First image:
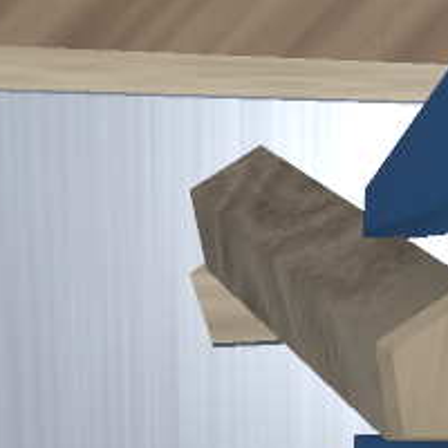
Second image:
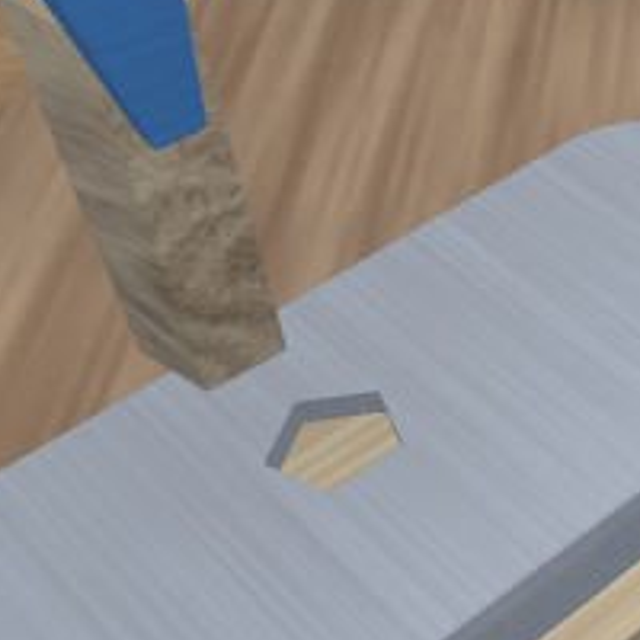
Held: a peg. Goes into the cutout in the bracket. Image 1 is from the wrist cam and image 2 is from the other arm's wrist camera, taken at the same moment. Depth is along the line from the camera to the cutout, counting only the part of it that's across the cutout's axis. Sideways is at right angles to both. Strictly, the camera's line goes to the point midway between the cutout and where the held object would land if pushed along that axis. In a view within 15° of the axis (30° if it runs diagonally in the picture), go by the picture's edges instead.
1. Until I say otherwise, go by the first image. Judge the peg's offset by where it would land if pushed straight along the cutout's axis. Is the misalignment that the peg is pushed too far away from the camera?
No
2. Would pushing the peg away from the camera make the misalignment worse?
No
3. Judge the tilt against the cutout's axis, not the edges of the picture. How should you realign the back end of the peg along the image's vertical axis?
Tilt it up
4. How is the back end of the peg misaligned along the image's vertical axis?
Tilted down
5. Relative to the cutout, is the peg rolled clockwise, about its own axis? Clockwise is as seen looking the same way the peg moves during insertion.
Yes
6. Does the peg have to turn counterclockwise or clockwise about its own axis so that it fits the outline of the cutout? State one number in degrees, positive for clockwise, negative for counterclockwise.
-3
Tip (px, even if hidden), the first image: (249, 213)
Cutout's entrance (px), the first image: (250, 292)
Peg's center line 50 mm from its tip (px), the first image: (442, 363)
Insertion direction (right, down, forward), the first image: [-0.43, -0.19, 0.88]
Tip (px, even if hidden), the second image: (218, 337)
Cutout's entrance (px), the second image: (334, 437)
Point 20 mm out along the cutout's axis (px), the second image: (286, 315)
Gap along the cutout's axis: 1.25 cm
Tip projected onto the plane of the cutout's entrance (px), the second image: (251, 412)
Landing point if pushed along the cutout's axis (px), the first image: (215, 207)
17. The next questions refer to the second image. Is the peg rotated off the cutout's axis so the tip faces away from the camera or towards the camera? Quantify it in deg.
Away, 11°
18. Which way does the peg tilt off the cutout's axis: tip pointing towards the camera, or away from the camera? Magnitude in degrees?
Away, 11°
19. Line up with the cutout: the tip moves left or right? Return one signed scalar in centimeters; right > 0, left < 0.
0.73
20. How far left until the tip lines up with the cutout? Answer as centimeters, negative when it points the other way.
-0.73
